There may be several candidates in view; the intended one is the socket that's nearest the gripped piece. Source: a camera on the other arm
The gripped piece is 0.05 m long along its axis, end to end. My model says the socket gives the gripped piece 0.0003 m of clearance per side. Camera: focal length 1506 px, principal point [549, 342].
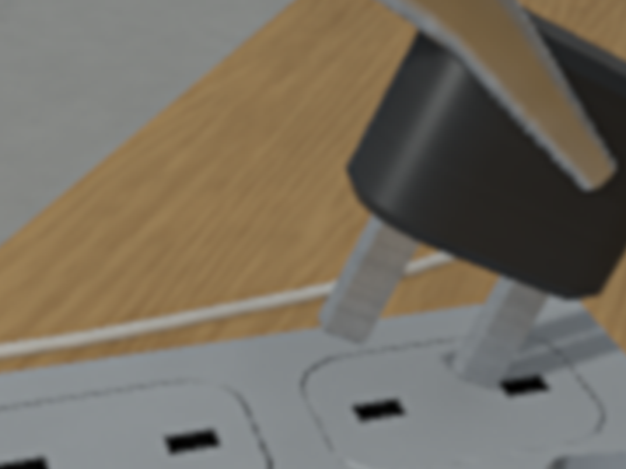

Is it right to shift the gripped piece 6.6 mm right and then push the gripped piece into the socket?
Not yet. Swing the gripped piece's upper end 26° left and 11° toward the camera, pivoting on its tip. Then make that move, and guide it straight in.
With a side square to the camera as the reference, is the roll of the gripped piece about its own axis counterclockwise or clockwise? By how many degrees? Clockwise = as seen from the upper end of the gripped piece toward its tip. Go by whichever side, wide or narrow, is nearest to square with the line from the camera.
29° counterclockwise
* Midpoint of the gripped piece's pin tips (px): [407, 356]
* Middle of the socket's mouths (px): [452, 397]
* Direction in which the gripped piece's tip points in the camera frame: [-0.49, 0.83, 0.26]
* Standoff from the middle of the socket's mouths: 6.6 mm
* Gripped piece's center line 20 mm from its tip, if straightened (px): [410, 227]
